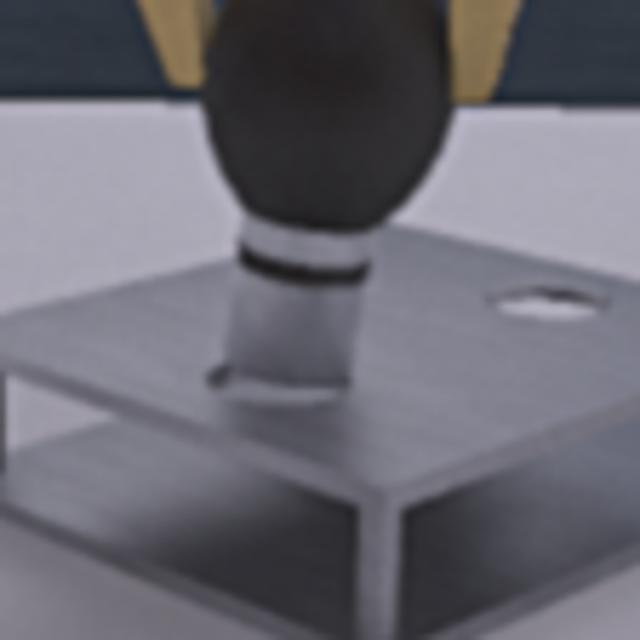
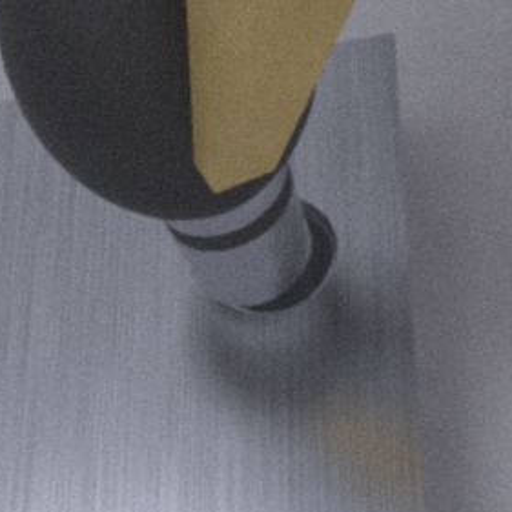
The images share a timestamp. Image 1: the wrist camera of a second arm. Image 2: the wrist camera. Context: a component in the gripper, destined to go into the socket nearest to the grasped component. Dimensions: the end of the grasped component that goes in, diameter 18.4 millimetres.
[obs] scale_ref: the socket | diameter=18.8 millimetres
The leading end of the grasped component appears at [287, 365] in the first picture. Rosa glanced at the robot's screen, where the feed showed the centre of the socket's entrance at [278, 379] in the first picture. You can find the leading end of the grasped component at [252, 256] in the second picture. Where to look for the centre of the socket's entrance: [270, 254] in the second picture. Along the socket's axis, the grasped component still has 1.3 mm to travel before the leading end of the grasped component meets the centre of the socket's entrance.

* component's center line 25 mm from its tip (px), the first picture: [313, 192]
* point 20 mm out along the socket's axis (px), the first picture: [280, 238]
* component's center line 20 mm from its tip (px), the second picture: [214, 167]
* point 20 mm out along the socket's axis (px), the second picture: [244, 178]
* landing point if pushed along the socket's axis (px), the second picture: [254, 260]
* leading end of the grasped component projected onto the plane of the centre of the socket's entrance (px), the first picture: [286, 374]
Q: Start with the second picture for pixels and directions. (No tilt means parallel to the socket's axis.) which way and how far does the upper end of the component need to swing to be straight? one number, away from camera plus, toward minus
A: -7°
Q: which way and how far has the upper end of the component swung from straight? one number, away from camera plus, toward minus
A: +7°
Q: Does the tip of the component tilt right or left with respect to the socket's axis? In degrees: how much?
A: 1 degree right
